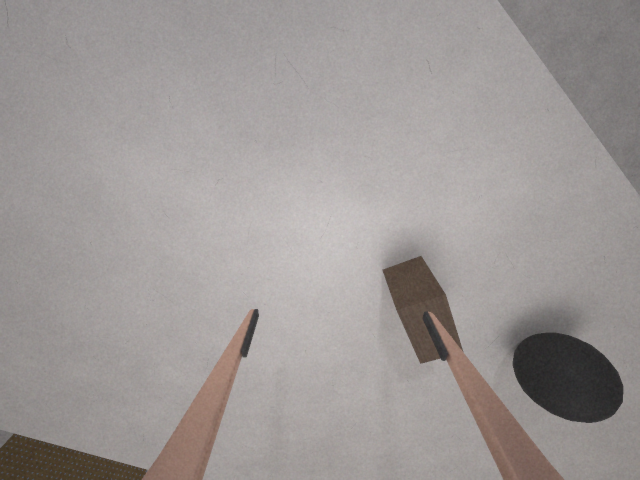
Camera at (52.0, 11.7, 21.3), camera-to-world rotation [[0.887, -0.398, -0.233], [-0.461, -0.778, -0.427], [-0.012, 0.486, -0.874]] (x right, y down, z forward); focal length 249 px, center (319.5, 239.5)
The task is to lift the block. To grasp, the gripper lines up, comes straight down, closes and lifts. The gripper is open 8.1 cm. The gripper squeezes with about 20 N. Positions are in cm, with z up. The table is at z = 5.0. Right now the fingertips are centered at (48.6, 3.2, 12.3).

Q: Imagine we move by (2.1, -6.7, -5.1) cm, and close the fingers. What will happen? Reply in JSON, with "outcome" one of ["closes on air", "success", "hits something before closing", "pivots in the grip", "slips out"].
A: {"outcome": "success"}
